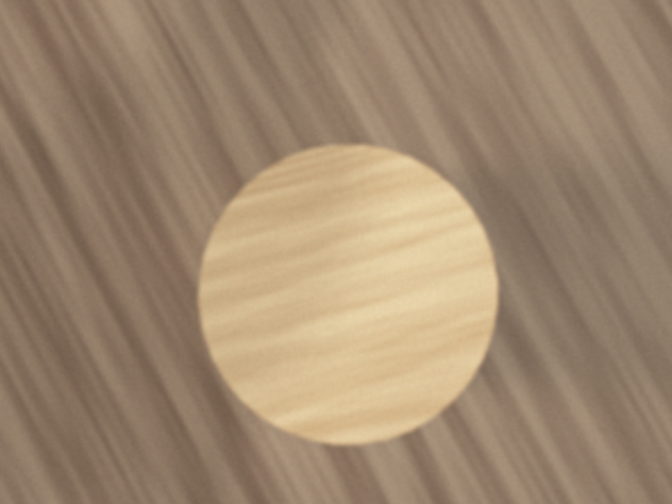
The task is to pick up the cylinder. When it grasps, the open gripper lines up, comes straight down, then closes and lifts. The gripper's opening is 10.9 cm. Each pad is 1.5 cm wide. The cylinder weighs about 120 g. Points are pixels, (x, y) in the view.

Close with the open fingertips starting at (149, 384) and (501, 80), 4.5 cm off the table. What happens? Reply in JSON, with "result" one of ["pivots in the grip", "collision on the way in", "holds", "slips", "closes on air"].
{"result": "holds"}
